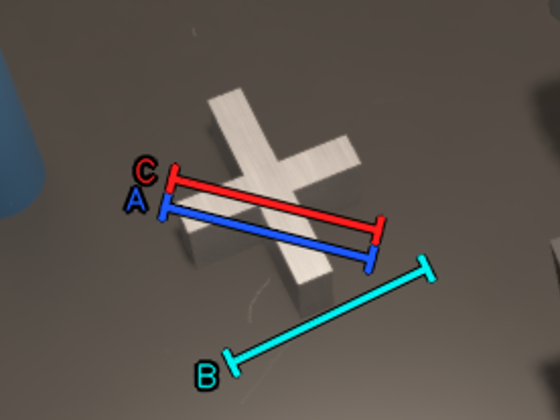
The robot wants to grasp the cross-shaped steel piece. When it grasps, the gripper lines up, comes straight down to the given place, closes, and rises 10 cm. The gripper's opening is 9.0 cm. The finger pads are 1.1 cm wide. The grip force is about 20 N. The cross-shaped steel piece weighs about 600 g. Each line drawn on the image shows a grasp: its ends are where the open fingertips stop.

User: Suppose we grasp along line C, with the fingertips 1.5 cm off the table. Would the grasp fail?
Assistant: No
